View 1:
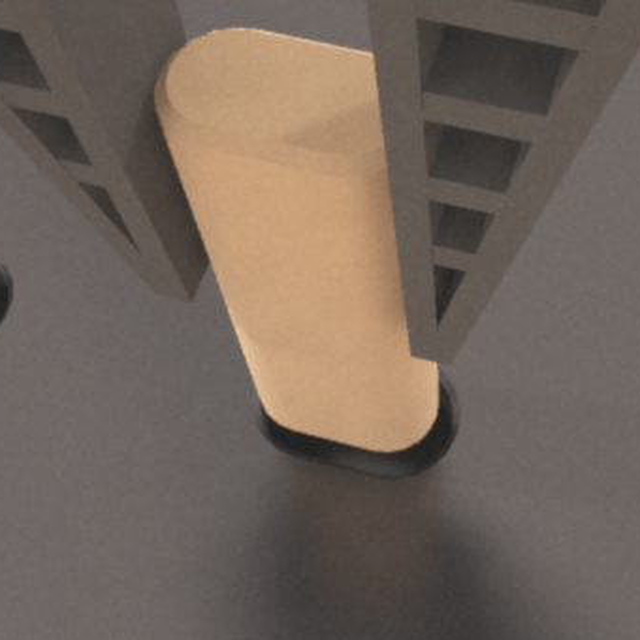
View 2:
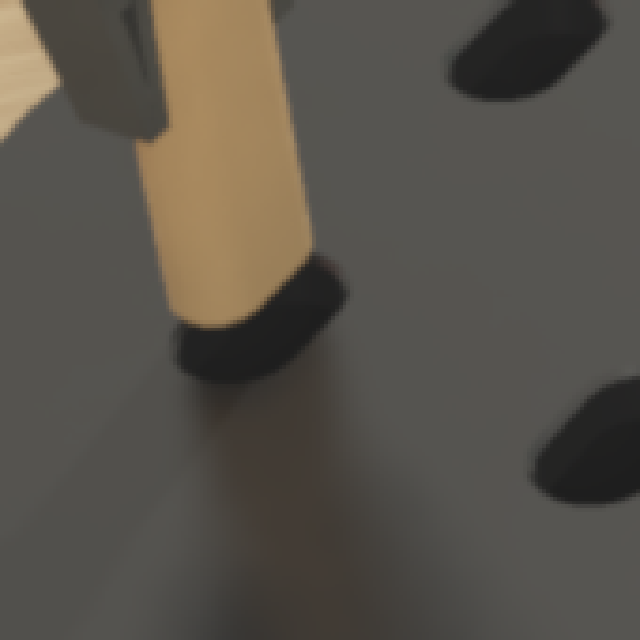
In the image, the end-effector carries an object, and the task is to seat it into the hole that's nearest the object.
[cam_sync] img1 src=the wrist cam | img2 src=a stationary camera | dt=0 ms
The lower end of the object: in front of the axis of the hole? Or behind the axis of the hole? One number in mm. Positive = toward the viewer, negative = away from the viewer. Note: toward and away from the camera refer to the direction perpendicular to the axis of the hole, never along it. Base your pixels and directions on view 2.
-1.0

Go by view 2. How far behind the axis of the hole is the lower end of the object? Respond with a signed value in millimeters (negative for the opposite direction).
1.0

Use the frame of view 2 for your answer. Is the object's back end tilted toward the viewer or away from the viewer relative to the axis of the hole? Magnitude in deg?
0 degrees
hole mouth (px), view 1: x=356, y=404
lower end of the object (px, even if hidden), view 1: x=349, y=397
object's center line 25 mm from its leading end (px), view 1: x=330, y=301
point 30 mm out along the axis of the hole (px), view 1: x=334, y=292
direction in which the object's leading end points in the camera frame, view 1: [0.00, 0.52, 0.85]
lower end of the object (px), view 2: x=242, y=277
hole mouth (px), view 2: x=260, y=316
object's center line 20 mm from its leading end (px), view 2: x=216, y=149
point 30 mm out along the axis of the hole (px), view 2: x=222, y=124
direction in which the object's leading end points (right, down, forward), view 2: [0.06, 0.67, 0.74]
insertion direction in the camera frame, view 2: [0.06, 0.67, 0.74]
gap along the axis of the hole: 5.8 mm
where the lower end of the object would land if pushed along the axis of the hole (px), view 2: x=249, y=313
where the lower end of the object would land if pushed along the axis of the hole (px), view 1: x=353, y=415
